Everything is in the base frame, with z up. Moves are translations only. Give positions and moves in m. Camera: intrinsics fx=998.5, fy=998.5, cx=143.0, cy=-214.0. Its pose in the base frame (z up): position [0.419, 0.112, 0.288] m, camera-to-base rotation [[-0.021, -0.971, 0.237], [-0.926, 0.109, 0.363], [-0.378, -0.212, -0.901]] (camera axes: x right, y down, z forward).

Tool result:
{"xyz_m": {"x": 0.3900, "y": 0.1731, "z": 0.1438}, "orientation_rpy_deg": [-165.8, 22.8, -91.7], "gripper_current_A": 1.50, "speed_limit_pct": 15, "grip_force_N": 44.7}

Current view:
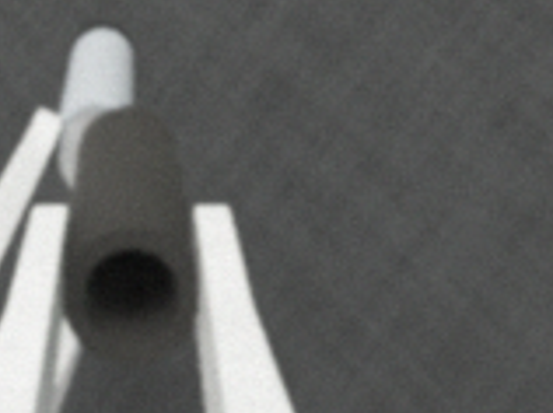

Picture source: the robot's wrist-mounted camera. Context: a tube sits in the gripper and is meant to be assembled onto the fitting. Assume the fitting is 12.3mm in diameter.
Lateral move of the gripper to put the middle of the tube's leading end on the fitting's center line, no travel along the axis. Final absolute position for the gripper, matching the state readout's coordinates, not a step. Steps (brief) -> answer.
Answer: Now at {"x": 0.3900, "y": 0.1731, "z": 0.1438}
Move by {"x": -0.0043, "y": 0.0067, "z": 0.0015}
x: 0.3900 - 0.0043 = 0.3857
y: 0.1731 + 0.0067 = 0.1798
z: 0.1438 + 0.0015 = 0.1453
Final answer: {"x": 0.3857, "y": 0.1798, "z": 0.1453}

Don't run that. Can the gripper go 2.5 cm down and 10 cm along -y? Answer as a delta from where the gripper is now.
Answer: {"x": 0.0000, "y": -0.1000, "z": -0.0250}

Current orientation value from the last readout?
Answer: [-165.8, 22.8, -91.7]
